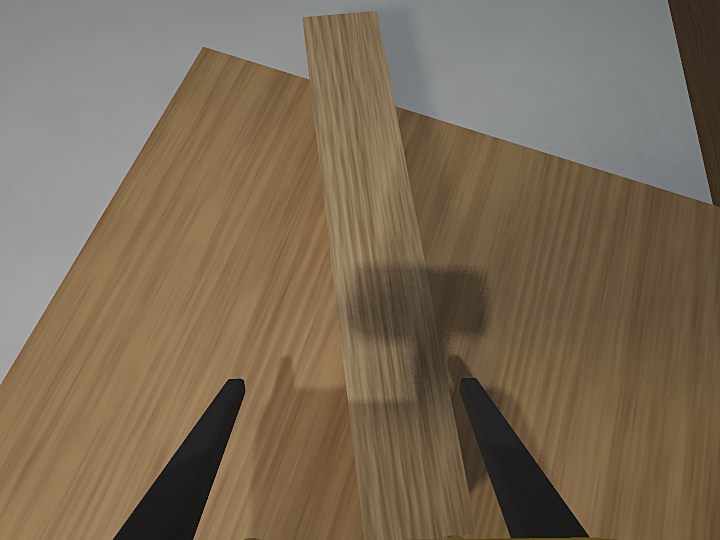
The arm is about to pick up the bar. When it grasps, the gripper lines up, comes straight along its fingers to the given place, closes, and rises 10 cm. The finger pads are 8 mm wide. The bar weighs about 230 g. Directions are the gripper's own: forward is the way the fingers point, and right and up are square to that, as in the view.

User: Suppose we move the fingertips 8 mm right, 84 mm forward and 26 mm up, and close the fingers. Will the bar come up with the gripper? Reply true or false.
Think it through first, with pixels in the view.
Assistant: Open fingertips: [297, 237] and [440, 237]
Their height above the table: 18 mm
Way in: clear.
The fingers overlap it by 22 mm from their tips.
Width at the pads: 46 mm
Once gripped, the pads press on it about 10° from head-on.
Weight: about 230 g
Center of mass: [371, 237]
The pads can hold that.
Answer: true
